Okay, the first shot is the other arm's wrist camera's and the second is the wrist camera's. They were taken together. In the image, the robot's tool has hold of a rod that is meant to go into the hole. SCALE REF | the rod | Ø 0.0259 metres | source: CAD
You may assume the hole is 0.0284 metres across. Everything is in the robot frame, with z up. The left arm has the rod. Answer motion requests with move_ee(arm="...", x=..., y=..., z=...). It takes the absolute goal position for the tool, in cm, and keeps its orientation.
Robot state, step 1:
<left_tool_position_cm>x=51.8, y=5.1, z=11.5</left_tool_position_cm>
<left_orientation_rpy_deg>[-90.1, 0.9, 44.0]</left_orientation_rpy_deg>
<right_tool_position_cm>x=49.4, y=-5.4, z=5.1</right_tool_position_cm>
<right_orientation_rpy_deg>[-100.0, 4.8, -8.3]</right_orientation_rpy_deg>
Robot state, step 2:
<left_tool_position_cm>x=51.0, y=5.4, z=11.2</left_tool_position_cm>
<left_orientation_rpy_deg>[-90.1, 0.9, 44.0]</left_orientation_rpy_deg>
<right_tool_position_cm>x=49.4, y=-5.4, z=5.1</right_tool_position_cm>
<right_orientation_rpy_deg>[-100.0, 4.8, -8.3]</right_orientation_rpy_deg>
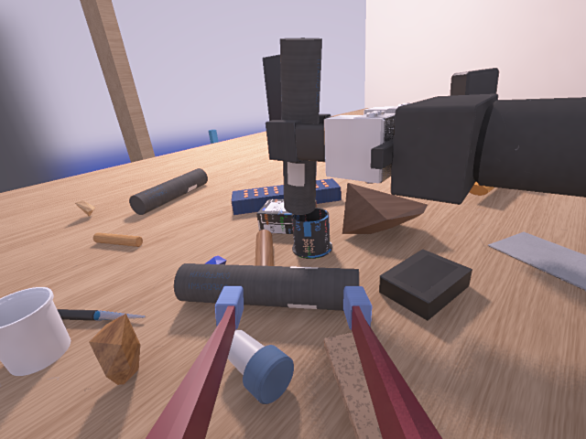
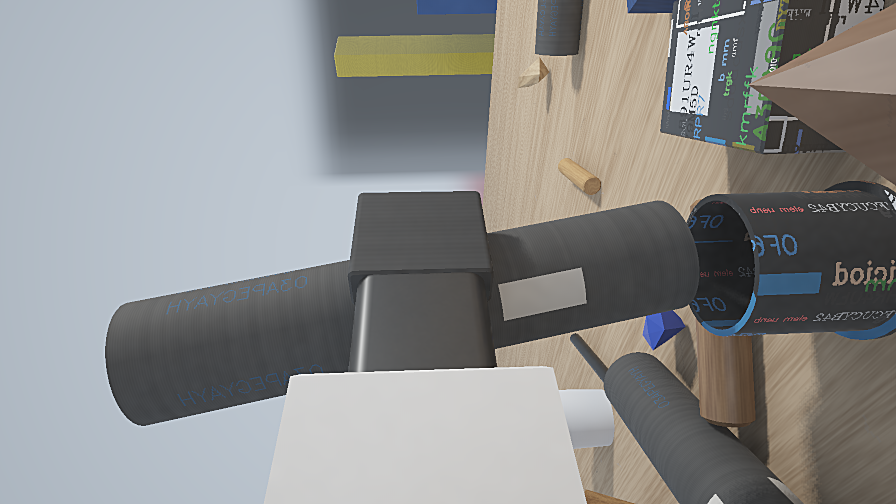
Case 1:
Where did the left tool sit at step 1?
x=51.8, y=5.1, z=11.5
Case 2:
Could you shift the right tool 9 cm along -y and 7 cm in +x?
move_ee(arm="right", x=56.4, y=-14.4, z=5.1)
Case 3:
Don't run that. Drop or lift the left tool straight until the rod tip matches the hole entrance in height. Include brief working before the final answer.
Now at x=51.0, y=5.4, z=11.2
Move by x=0.0, y=0.0, z=-0.7
x: 51.0 + 0.0 = 51.0
y: 5.4 + 0.0 = 5.4
z: 11.2 - 0.7 = 10.5
Answer: move_ee(arm="left", x=51.0, y=5.4, z=10.5)
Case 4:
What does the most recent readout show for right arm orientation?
[-100.0, 4.8, -8.3]
